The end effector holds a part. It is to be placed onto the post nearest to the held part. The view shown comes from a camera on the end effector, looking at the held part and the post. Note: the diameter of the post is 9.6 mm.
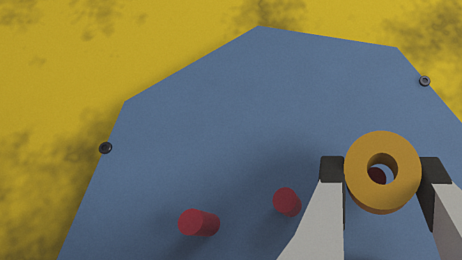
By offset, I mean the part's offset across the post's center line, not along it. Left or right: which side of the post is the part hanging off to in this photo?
right
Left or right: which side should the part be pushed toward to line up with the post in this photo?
left
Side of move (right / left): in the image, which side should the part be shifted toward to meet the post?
Left
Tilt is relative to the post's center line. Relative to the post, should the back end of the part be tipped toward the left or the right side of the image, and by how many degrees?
Toward the right side, 3 degrees
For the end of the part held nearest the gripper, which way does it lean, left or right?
left
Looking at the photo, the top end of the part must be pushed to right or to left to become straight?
right
